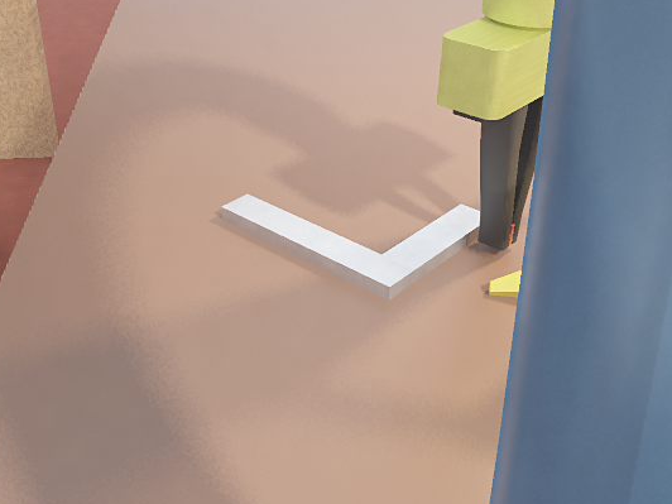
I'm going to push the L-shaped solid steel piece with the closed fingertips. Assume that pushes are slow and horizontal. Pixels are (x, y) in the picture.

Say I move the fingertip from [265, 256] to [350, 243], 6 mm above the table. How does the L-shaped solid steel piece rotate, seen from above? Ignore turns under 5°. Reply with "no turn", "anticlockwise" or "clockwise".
no turn
